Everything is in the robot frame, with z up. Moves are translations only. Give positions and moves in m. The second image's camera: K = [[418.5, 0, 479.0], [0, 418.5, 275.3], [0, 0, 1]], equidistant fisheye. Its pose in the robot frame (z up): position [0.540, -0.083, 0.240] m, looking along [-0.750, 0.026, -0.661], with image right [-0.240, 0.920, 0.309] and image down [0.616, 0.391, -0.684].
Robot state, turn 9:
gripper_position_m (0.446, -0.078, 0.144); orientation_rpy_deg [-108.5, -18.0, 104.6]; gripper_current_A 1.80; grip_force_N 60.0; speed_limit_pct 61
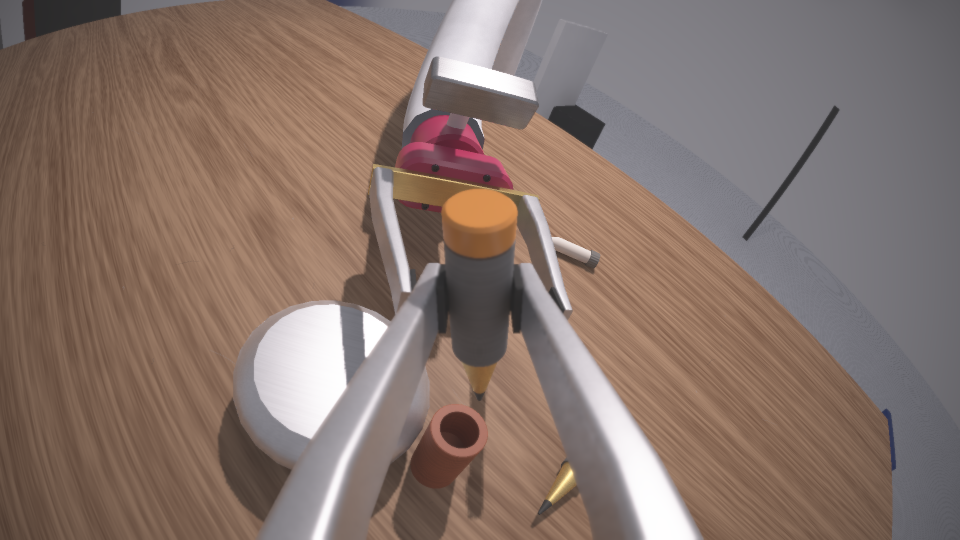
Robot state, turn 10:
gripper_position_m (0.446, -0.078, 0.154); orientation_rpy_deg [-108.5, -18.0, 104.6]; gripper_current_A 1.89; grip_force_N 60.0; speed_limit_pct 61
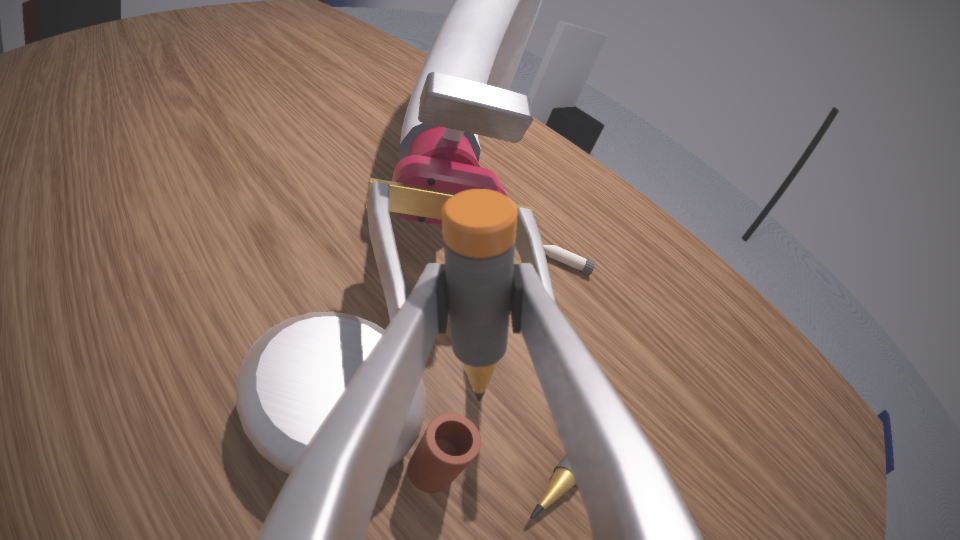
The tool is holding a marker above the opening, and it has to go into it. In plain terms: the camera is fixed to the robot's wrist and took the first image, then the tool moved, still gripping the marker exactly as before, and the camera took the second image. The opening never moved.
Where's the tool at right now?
(0.446, -0.078, 0.154)
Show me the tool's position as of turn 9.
(0.446, -0.078, 0.144)
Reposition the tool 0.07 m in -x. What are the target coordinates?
(0.376, -0.078, 0.154)
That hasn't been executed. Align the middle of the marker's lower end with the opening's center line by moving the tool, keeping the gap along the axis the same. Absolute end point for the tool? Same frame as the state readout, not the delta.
(0.447, -0.078, 0.154)
